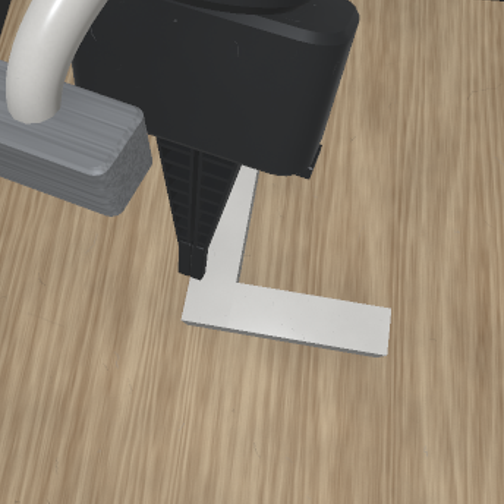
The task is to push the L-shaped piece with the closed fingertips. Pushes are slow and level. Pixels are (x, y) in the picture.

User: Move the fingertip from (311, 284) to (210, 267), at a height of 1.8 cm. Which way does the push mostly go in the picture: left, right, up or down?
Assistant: left

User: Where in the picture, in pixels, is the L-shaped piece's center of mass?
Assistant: (260, 276)

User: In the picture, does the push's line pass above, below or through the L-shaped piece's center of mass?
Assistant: Through it

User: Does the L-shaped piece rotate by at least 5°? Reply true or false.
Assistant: false
